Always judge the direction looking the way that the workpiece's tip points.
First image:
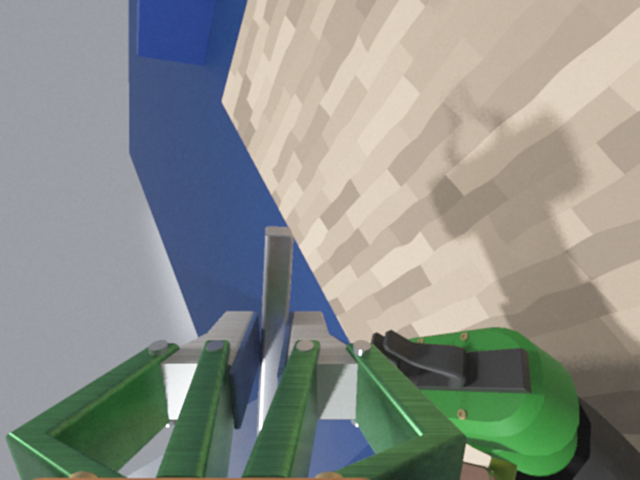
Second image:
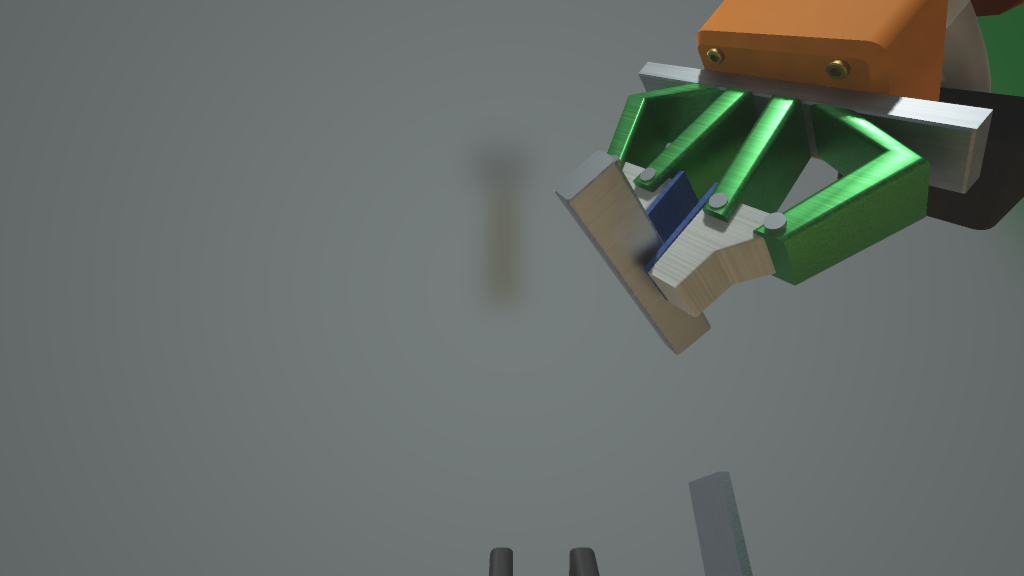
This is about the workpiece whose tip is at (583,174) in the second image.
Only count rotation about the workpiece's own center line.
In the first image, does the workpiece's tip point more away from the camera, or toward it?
away
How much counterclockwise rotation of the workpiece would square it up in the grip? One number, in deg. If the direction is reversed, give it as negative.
-9
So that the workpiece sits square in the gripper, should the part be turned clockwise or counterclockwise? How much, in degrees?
clockwise, 9°
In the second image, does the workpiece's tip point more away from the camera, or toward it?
toward
